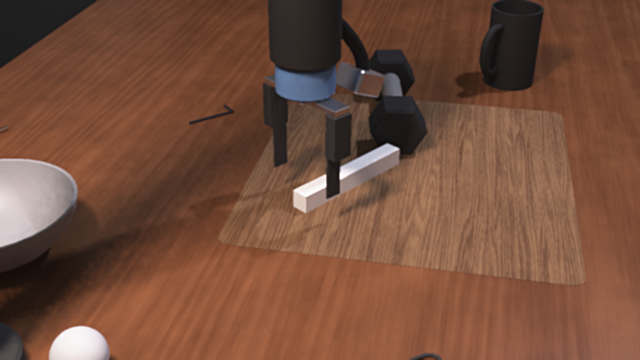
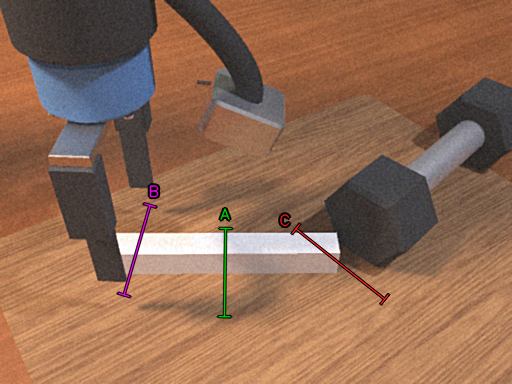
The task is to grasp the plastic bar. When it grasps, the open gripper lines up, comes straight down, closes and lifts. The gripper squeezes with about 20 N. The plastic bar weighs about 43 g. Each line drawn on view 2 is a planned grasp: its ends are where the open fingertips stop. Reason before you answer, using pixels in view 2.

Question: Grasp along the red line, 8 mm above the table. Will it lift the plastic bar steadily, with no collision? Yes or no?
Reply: Open fingertips: (295, 228) and (384, 299)
Way in: clear.
The fingers overlap it by 11 mm from their tips.
They meet a corner or a slope.
That's too steep for friction to hold.
Answer: No
